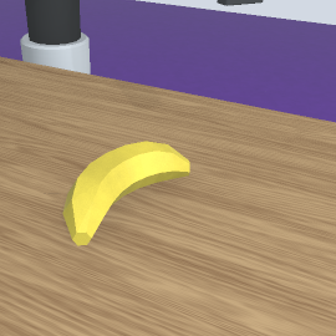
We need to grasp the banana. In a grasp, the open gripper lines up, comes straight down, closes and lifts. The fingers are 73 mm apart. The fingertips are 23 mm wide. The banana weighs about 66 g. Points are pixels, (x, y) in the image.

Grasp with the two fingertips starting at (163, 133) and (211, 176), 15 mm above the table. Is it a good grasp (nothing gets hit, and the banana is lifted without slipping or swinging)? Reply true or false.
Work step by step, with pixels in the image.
Way in: clear.
The fingers overlap it by 6 mm from their tips.
They meet a corner or a slope.
That's too steep for friction to hold.
Answer: false
